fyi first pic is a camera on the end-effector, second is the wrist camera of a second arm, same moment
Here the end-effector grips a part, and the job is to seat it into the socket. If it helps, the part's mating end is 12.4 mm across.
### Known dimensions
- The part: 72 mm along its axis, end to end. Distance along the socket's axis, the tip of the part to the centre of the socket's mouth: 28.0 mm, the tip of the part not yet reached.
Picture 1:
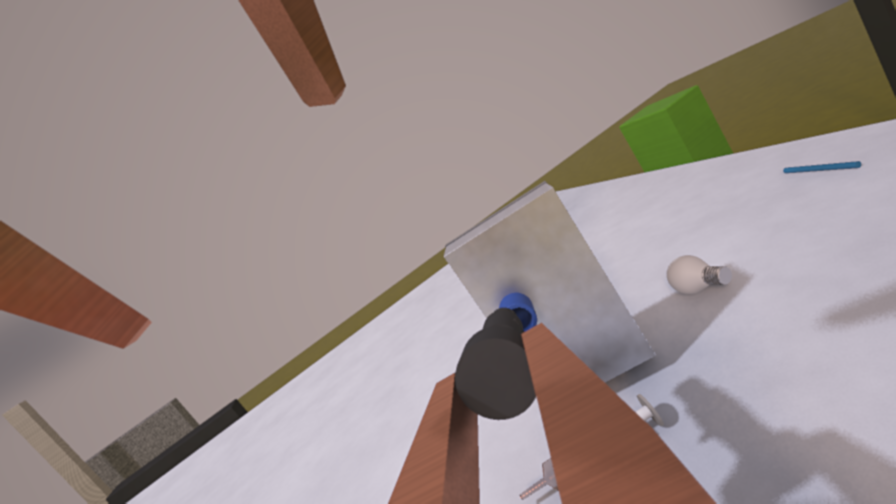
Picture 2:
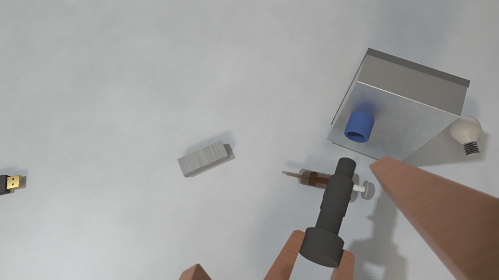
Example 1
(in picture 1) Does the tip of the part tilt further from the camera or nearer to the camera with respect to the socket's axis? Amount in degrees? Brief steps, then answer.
If it were straight, the part would be seen about 23° from end-on
It's seen about 14° from end-on
Its back end leans 23 - 14 = 9° nearer to the camera, so its tip points further from the camera
Final answer: further, 9°
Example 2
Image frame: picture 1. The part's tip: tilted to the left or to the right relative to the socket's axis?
right
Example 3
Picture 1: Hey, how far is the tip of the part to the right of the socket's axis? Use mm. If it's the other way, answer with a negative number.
-7.0
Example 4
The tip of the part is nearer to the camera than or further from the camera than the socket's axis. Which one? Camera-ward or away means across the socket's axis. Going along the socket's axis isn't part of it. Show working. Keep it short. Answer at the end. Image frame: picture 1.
Picture 1: tip at (504, 320), socket at (519, 320)
Picture 2: tip at (347, 162), socket at (355, 136)
Let g be the gap along the axis, d the offset away from picture 1's camera, and s the offset to the right in picture 1
s ≈ -7.0 mm
In picture 1 it looks -1.5 mm out along the axis: 0.4 g + 0.92 d + 0.03 s = -1.5
In picture 2 it looks 18.9 mm out along the axis: 0.91 g + 0.37 d + 0.2 s = 18.9
Solving: g = 27.8 mm, d = -13.5 mm
Final answer: nearer
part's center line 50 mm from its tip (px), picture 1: (499, 355)
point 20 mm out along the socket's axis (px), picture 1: (523, 337)
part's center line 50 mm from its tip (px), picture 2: (328, 225)
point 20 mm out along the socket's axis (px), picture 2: (348, 159)
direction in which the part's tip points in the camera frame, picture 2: [0.39, -0.78, 0.49]
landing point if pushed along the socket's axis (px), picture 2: (359, 128)
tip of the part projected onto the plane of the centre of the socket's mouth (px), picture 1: (500, 299)
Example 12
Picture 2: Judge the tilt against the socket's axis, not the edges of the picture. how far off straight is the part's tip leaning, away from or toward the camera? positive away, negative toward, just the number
+11°
